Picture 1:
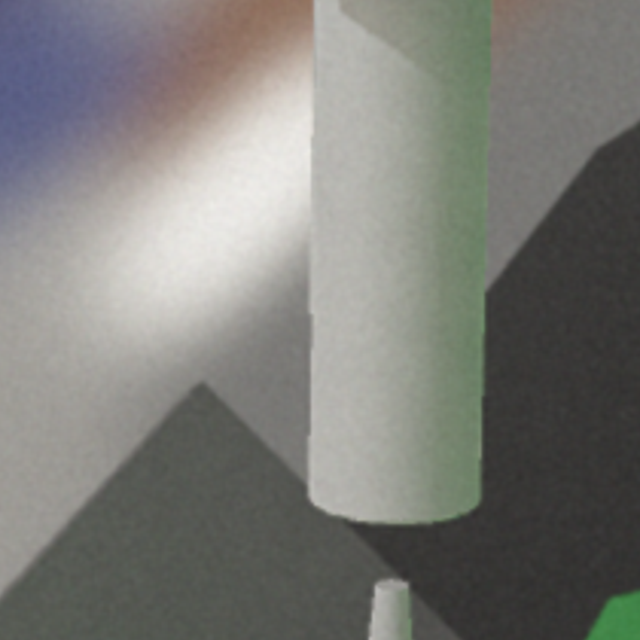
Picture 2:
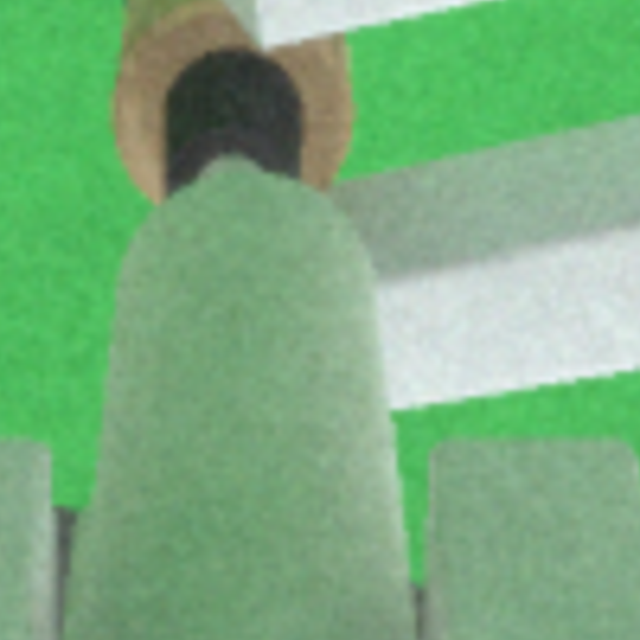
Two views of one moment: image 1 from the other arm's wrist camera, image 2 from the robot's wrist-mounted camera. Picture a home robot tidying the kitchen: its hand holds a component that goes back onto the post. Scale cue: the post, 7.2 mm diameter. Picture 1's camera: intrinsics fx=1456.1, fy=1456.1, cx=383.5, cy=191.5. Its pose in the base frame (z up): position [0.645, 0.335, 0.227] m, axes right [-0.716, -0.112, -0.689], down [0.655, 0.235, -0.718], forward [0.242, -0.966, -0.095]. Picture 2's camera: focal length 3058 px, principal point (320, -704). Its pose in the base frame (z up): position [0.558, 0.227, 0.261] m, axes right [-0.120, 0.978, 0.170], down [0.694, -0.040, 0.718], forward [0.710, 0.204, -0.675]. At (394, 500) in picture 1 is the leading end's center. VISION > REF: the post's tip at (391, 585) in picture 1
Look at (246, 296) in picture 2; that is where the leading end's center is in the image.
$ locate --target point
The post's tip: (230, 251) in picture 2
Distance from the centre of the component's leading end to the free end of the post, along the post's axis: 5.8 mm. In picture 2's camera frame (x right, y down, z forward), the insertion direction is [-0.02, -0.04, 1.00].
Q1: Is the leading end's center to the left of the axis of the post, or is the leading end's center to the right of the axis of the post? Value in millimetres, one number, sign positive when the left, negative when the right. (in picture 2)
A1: -0.7
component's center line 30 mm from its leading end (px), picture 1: (404, 36)
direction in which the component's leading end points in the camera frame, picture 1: [-0.02, 1.00, 0.06]
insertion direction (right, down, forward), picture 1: [-0.02, 1.00, 0.06]
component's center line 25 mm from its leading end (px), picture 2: (247, 564)
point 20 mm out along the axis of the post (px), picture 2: (227, 437)
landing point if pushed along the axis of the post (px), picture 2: (246, 248)
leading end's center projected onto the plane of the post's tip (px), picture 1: (392, 588)

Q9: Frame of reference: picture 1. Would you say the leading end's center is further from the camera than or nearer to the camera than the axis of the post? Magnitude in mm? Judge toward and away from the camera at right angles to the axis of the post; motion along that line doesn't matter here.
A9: nearer, 0.7 mm

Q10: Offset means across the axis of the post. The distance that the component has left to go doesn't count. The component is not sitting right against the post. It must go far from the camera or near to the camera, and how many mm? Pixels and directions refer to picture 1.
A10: Far from the camera, by 0.7 mm.
